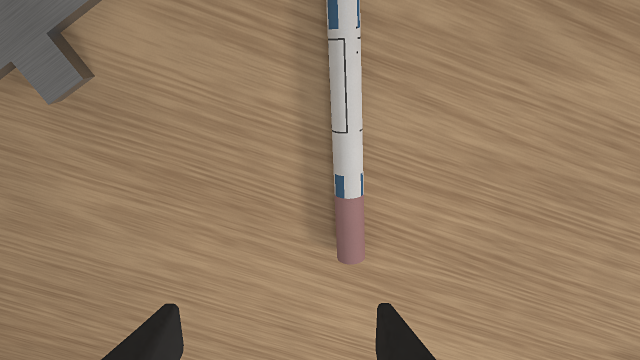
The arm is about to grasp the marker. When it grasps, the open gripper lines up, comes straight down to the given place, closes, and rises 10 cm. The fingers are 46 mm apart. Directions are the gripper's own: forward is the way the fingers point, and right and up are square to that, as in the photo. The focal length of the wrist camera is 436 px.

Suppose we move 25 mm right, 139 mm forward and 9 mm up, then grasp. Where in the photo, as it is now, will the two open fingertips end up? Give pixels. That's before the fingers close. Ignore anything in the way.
(305, 139) and (392, 139)

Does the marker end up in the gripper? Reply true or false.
true
